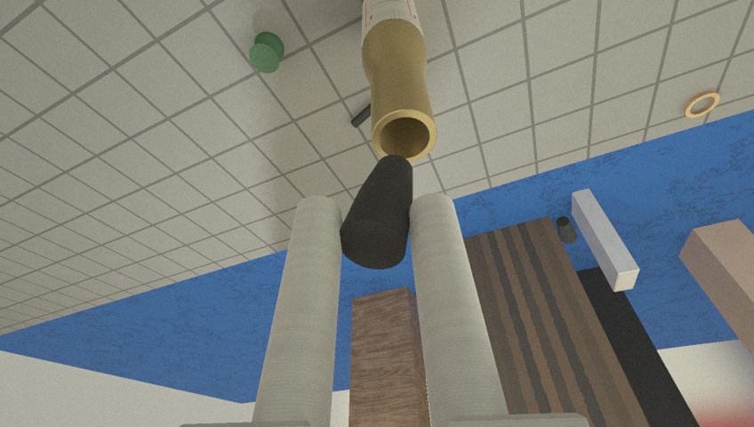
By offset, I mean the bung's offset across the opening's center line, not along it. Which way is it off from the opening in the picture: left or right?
Left

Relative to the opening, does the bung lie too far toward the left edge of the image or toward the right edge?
It lies too far toward the left edge.

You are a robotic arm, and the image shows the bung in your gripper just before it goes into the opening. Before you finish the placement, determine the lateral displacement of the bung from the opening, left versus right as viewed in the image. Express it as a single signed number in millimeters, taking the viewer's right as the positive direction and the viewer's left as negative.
-5.3 mm

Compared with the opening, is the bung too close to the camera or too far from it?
Too far

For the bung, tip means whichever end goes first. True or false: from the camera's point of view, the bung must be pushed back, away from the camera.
False

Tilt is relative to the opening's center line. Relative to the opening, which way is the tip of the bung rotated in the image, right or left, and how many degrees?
Right, 11.9 degrees

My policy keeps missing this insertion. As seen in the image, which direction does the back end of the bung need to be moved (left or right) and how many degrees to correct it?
Right, 11.9 degrees

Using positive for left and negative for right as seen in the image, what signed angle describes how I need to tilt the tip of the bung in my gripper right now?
11.9°

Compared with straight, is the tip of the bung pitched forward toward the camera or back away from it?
The tip is pitched back away from the camera.

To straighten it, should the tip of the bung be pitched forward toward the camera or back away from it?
The tip should be pitched forward toward the camera.

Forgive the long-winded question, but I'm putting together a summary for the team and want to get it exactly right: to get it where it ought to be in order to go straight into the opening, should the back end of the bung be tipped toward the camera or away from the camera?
Away
